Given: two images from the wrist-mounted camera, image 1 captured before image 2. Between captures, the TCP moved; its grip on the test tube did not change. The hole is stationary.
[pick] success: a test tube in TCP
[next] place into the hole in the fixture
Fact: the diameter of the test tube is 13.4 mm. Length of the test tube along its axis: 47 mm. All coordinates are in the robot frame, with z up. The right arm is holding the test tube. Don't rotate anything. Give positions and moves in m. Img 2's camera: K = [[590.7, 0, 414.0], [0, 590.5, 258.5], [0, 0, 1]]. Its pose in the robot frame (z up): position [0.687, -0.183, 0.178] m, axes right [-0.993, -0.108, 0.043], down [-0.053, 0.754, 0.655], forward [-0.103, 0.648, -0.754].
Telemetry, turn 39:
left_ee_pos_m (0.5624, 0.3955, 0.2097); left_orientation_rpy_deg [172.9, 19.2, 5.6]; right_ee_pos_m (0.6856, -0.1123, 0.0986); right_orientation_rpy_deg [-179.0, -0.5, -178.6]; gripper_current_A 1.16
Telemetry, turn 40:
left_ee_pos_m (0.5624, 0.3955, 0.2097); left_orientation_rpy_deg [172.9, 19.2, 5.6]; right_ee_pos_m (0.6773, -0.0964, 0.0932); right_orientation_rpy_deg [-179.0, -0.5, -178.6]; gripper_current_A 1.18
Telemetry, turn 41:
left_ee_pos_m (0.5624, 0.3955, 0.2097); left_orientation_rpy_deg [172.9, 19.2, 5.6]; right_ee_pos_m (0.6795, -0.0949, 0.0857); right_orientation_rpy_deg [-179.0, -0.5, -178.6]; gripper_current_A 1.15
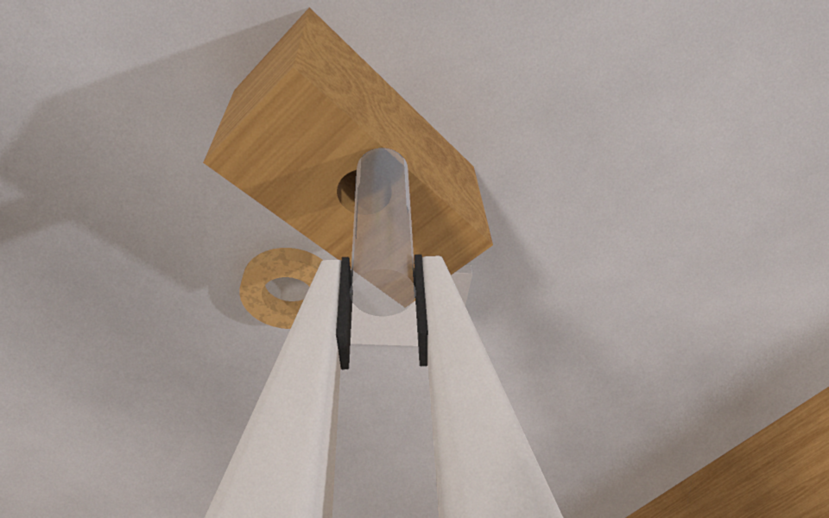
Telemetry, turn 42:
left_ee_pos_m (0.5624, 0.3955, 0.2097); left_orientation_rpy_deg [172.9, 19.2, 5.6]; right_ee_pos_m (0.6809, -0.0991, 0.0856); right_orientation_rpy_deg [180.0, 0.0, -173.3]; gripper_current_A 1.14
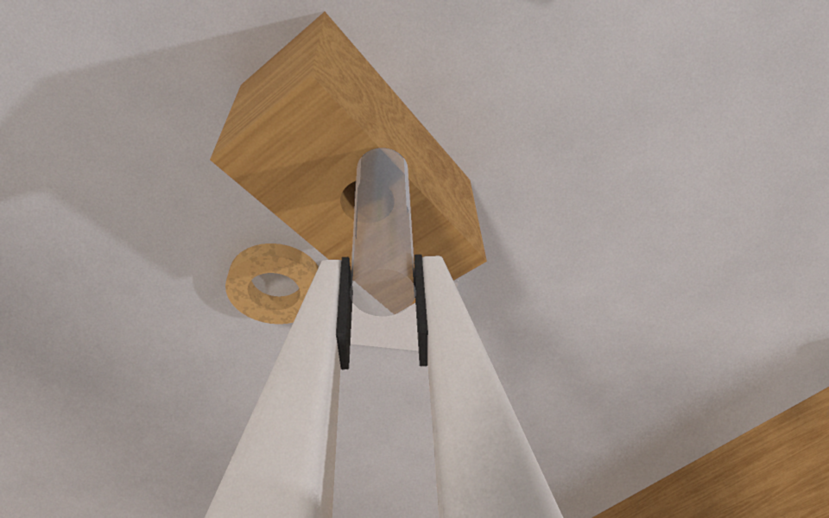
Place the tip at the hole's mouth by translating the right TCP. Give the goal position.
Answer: (0.6843, -0.0880, 0.0855)

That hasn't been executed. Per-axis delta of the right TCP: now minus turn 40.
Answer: (0.0036, -0.0027, -0.0076)
